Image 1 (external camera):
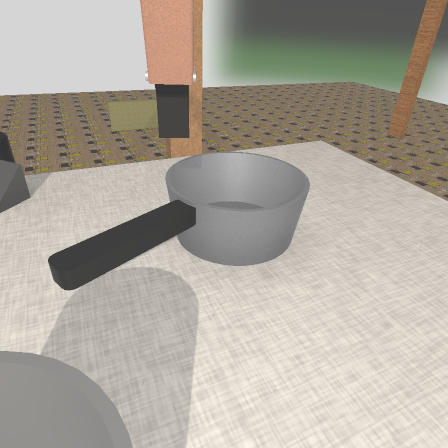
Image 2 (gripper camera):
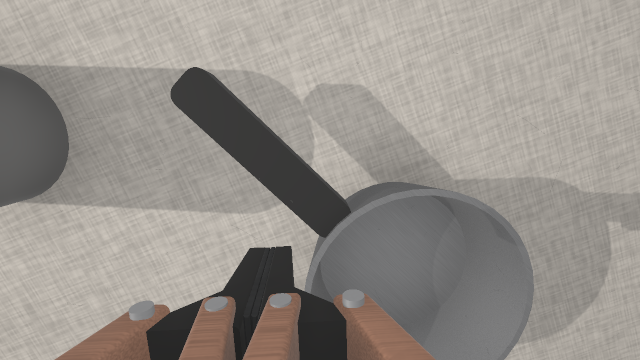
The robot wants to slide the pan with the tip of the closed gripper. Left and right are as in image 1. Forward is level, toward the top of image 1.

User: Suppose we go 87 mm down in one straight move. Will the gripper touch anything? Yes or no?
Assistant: Yes
